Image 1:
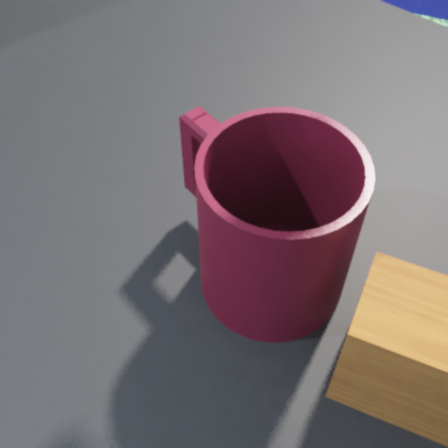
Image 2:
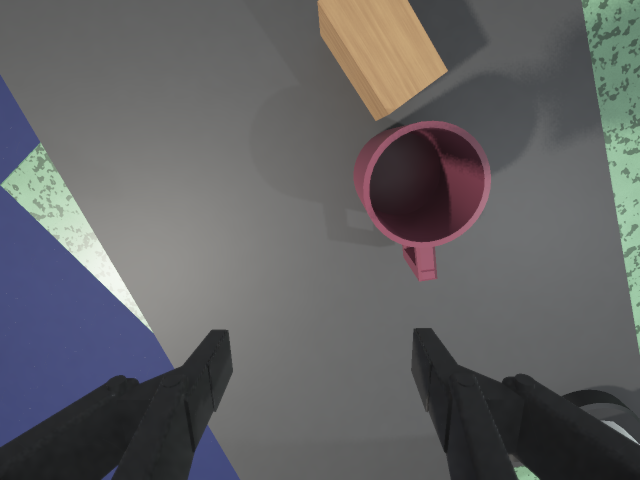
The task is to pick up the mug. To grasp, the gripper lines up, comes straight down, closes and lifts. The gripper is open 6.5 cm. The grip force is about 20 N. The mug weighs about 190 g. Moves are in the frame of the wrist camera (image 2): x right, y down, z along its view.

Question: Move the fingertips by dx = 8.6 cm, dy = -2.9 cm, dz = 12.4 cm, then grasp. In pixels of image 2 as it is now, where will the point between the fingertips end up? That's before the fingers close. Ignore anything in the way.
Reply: (438, 254)

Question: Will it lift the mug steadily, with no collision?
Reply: Yes

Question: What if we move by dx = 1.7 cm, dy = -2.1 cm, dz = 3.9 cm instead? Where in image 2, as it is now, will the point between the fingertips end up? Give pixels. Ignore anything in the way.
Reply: (356, 278)

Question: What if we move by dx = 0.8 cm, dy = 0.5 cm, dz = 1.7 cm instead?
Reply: (340, 350)

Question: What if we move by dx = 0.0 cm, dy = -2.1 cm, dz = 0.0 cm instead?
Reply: (320, 293)

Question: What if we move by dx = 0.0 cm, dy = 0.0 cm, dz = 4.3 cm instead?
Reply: (320, 321)

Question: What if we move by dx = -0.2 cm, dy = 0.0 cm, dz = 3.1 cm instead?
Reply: (317, 327)

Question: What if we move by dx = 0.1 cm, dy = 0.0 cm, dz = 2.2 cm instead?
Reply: (322, 333)

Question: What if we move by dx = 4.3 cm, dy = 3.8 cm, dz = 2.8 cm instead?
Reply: (417, 414)

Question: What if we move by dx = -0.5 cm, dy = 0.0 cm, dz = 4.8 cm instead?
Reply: (310, 318)
